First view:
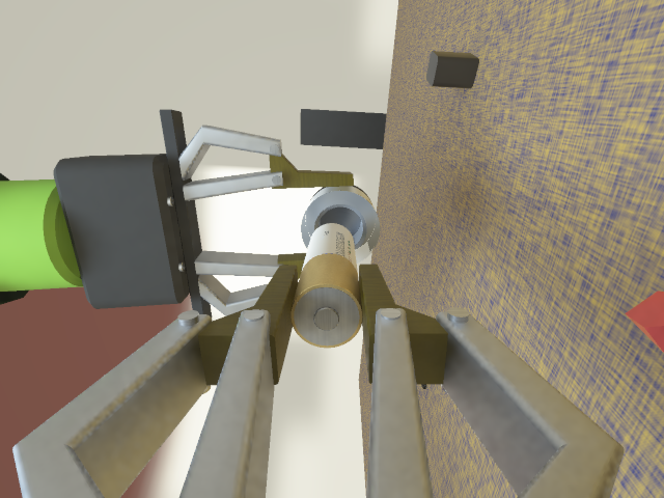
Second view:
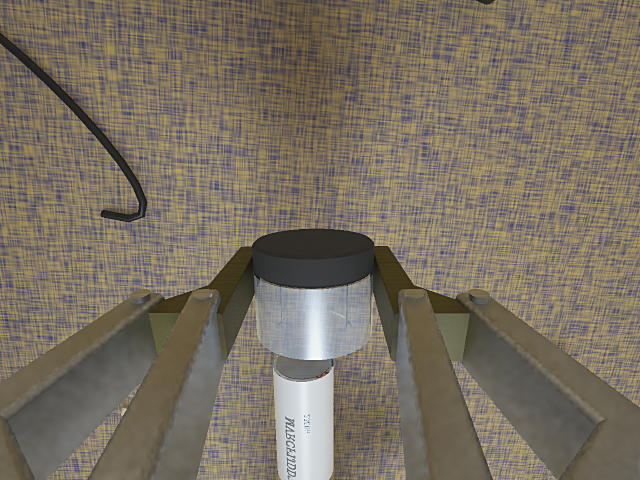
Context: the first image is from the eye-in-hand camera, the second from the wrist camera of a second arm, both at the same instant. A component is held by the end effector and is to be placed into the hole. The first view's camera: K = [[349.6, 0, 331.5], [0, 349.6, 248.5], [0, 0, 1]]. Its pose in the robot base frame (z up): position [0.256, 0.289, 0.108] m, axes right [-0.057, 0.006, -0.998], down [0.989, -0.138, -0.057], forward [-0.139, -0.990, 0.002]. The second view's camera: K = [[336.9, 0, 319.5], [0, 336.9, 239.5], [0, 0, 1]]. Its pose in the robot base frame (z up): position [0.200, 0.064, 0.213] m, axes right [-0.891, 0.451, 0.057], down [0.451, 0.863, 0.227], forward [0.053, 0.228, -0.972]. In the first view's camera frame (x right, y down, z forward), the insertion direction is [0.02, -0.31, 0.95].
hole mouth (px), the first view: (340, 230)
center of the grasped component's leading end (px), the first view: (331, 244)
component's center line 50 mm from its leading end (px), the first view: (328, 288)
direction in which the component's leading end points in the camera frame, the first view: [0.02, -0.31, 0.95]
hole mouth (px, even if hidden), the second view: (314, 327)
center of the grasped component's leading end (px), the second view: (303, 361)
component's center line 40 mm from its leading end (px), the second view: (305, 457)
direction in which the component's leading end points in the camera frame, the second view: [-0.01, -0.97, -0.23]
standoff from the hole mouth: 0.0108 m
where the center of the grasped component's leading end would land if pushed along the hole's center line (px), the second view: (302, 333)
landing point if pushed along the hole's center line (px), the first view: (332, 237)

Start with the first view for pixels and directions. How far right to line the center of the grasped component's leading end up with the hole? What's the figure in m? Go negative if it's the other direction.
0.0039

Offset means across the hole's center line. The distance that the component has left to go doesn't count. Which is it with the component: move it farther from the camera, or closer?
Move it closer to the camera, 4.1 mm.

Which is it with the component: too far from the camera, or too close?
Too far from the camera, 4.1 mm.
